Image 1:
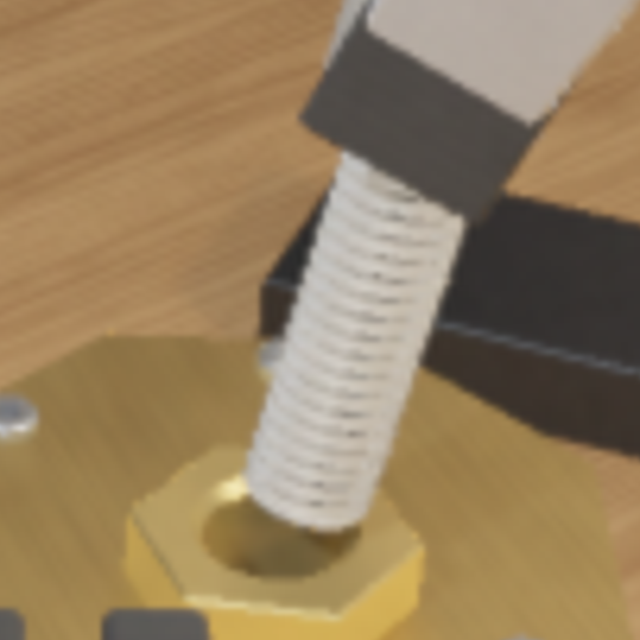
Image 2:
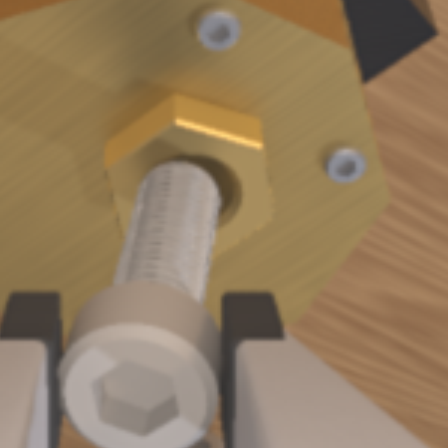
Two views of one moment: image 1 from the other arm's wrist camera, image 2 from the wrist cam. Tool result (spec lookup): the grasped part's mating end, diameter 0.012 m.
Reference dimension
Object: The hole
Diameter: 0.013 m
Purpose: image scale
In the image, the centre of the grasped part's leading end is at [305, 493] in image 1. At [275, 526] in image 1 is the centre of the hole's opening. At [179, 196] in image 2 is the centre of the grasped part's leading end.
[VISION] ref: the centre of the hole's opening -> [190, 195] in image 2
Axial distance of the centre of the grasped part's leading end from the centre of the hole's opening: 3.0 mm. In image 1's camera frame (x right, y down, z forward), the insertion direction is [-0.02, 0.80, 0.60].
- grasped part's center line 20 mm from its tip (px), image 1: [366, 304]
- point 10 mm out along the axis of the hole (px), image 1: [283, 437]
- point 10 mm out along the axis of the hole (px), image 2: [193, 237]
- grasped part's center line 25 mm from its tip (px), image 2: [159, 285]
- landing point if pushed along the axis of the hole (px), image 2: [178, 184]
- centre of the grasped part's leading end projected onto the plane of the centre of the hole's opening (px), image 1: [302, 519]
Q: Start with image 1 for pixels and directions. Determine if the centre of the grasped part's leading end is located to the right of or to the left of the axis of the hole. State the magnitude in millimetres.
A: 2.4 mm right
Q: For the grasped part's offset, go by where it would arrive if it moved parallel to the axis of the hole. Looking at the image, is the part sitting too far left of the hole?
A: No
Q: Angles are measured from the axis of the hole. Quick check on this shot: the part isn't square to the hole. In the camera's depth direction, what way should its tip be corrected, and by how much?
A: Away from the camera, 5°
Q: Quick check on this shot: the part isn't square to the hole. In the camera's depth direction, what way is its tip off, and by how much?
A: Toward the camera, 5°
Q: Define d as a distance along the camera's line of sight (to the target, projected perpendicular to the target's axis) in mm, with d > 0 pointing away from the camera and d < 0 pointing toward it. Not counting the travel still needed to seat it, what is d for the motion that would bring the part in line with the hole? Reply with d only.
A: -1.4
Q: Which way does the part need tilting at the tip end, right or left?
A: Right
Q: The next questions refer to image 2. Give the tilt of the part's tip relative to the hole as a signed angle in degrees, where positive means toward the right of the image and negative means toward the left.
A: +7°
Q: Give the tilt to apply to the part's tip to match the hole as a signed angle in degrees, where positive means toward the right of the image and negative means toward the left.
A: -7°
